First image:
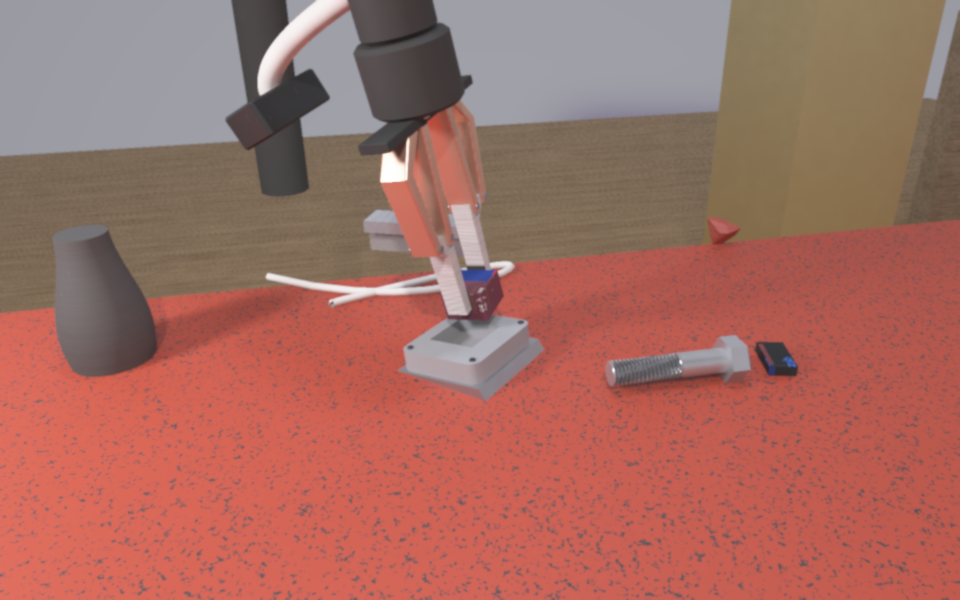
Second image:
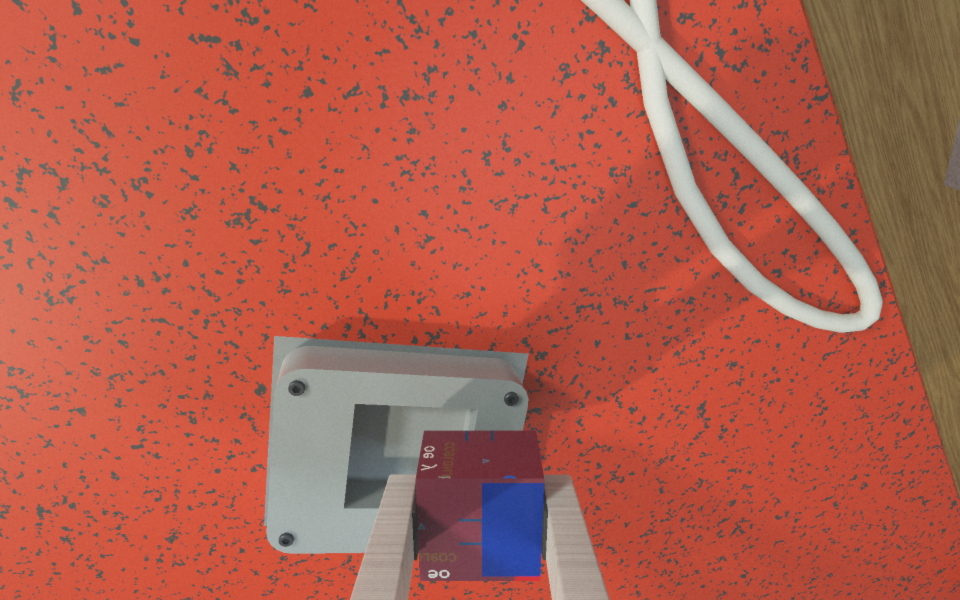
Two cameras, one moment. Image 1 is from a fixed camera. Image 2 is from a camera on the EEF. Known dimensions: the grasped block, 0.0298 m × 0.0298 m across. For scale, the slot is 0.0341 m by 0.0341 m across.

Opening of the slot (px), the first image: (465, 332)
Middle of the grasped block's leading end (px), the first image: (476, 307)
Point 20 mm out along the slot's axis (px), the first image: (461, 305)
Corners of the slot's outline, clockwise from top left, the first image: (429, 339), (459, 319), (500, 326), (472, 347)
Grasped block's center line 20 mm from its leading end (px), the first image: (469, 282)
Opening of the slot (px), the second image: (410, 459)
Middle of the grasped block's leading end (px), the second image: (480, 478)
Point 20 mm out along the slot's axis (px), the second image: (416, 506)
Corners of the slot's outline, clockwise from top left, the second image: (354, 403), (478, 409), (460, 508), (343, 508)
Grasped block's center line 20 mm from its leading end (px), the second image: (480, 528)
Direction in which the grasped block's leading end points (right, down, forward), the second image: [0.00, -0.32, 0.95]
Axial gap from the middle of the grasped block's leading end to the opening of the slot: 1.05 cm
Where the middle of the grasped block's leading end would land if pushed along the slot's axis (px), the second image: (473, 455)
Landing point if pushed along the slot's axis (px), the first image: (478, 321)
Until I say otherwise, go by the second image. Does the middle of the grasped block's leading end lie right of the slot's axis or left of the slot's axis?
Right
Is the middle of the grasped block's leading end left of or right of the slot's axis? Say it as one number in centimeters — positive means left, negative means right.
-1.76
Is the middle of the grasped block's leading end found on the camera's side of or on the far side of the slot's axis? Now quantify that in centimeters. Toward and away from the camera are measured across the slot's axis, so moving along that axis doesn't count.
Far side, 0.41 cm
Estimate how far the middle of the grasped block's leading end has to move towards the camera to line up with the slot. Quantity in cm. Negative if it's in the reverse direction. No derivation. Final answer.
0.41
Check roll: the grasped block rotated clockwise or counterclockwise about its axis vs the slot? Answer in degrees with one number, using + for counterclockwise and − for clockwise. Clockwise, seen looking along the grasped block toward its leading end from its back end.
9
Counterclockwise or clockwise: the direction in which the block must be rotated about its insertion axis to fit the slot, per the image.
clockwise
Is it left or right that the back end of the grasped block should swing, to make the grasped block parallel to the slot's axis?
Right
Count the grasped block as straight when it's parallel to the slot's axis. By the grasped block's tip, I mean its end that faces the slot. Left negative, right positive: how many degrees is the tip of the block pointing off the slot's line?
10°
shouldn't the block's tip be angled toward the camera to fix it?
yes
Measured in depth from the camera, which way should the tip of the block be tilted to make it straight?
Toward the camera
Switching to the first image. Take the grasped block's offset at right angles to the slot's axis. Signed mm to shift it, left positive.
9.5 mm
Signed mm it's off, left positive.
-9.5 mm
